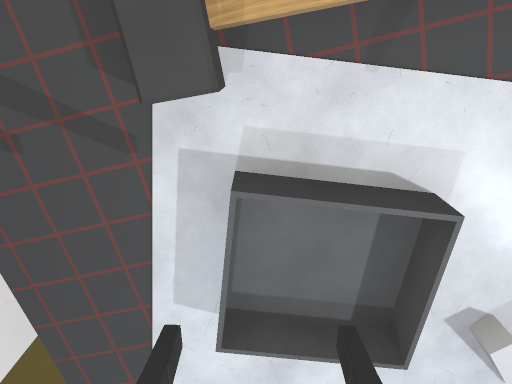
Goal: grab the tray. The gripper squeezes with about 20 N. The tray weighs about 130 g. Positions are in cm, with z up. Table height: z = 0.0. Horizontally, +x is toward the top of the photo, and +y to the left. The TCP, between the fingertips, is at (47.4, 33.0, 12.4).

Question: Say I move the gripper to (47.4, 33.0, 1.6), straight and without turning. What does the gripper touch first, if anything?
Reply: Nothing

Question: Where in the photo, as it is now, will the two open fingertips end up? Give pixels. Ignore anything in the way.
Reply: (213, 222) and (305, 222)

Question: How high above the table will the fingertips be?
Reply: 1.6 cm
